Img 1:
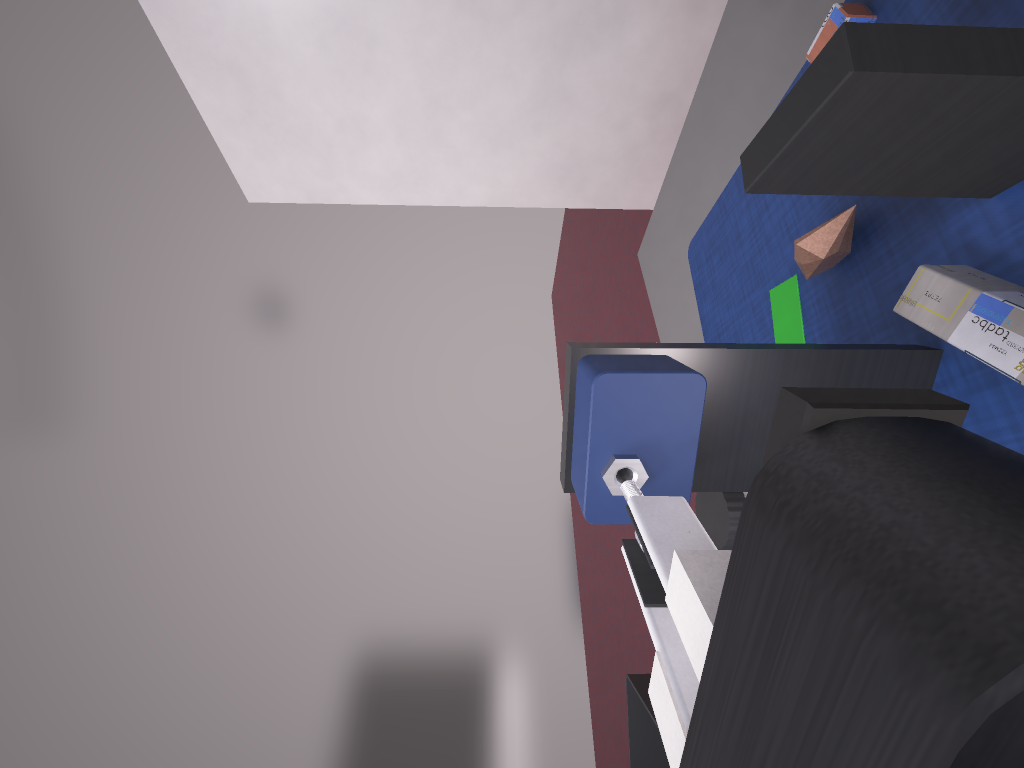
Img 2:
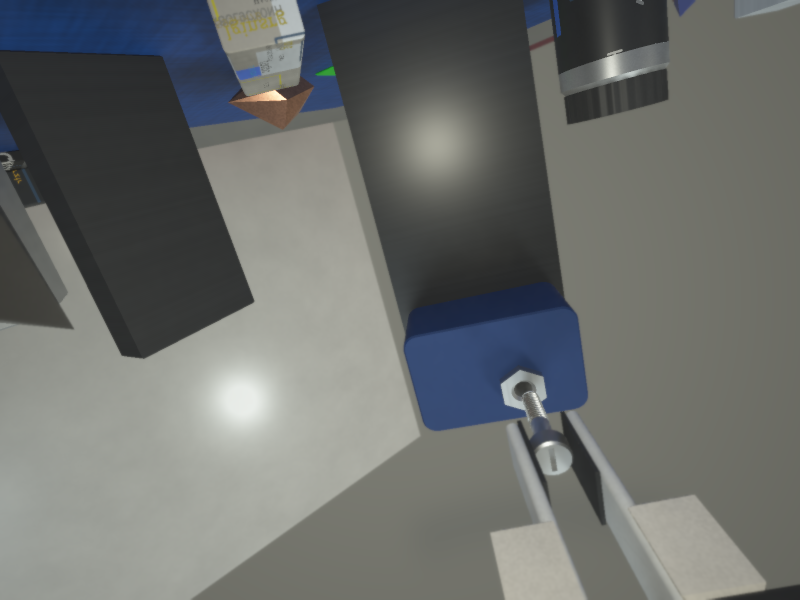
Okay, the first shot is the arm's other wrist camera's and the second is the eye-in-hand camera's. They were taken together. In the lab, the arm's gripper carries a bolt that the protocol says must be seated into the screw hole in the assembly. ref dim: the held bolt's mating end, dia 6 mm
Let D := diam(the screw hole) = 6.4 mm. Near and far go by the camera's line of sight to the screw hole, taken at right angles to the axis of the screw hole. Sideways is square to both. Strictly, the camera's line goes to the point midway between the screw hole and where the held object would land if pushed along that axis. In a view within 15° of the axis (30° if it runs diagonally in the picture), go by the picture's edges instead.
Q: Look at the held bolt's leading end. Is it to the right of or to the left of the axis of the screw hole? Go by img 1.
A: left

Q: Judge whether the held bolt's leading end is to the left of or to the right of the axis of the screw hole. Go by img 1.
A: left

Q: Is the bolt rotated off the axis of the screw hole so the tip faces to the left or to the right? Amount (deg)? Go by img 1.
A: 0°
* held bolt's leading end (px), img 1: (628, 487)
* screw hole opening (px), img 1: (625, 477)
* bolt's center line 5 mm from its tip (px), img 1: (632, 494)
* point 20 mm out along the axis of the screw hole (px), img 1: (644, 508)
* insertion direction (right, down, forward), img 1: [-0.04, -0.28, 0.96]
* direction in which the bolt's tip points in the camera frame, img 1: [-0.04, -0.28, 0.96]
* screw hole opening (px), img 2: (523, 390)
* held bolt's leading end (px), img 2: (530, 398)
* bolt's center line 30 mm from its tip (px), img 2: (552, 458)
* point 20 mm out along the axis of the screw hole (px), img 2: (536, 425)
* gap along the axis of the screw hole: 5 mm
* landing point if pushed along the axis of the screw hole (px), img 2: (527, 390)
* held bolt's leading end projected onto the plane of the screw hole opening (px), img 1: (624, 480)

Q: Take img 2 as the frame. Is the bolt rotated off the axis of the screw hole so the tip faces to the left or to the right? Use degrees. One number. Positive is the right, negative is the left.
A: 0
